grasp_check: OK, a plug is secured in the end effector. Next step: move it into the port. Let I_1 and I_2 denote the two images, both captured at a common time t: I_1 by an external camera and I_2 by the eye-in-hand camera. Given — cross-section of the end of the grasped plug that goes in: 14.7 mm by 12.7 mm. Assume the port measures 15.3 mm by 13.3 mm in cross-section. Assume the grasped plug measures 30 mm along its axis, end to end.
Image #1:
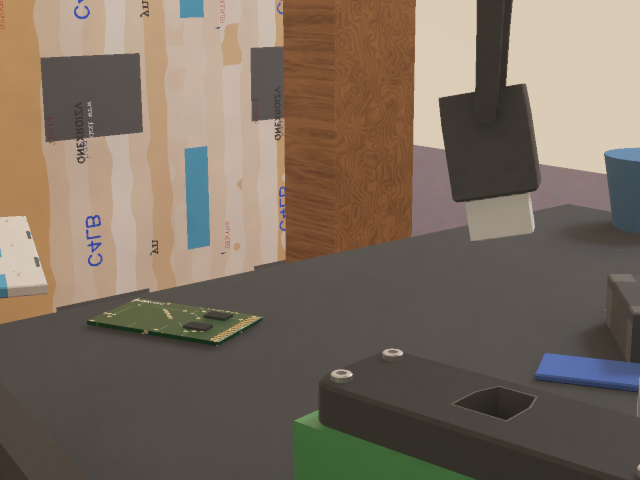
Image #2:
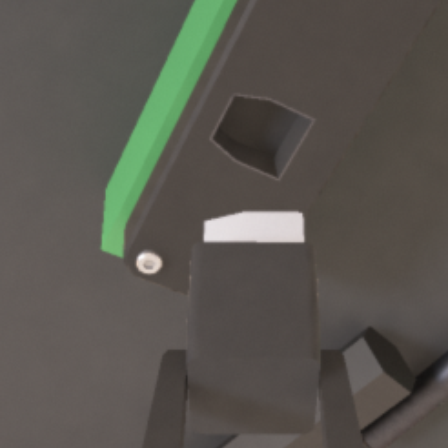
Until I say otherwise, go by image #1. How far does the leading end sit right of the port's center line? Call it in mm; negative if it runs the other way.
-0.1

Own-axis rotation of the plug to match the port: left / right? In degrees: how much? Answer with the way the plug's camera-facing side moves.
left, 28°

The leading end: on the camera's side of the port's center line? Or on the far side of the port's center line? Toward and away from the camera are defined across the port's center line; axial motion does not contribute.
far side

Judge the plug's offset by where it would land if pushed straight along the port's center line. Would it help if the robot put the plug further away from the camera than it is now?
No

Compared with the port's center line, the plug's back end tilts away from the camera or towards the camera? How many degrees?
away, 6°

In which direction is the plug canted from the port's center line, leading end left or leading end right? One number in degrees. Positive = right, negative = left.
+11

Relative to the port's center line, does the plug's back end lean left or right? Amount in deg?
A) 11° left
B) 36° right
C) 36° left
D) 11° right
A
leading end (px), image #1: (504, 233)
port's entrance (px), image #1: (498, 401)
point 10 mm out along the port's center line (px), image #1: (500, 357)
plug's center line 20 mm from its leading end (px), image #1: (490, 139)
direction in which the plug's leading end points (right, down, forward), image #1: [0.17, 0.98, 0.10]
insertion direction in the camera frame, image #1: [0.00, 0.97, 0.23]
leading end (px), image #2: (253, 242)
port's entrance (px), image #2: (259, 133)
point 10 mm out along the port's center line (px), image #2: (264, 159)
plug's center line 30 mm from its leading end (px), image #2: (253, 396)
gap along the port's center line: 36.3 mm
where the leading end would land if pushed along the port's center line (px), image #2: (236, 136)
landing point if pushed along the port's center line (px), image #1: (498, 394)

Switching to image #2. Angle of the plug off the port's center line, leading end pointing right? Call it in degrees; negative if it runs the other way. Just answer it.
+6

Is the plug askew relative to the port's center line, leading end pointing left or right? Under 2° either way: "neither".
right
